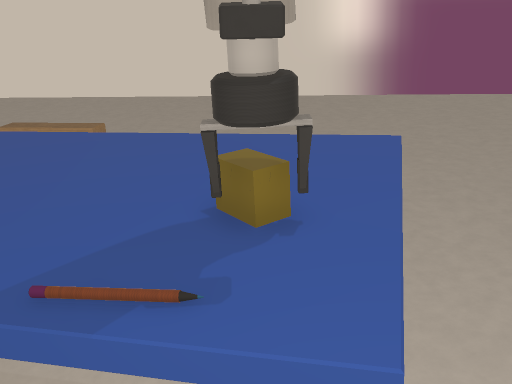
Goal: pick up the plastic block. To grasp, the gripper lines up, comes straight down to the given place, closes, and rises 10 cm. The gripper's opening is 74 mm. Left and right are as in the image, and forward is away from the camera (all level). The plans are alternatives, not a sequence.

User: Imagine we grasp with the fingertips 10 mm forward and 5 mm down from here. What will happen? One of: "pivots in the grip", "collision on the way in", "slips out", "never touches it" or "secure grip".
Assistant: secure grip

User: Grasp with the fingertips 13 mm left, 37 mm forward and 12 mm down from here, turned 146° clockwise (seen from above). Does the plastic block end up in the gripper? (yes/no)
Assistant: yes

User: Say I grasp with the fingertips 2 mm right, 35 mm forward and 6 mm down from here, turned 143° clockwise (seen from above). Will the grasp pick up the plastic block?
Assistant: Yes.
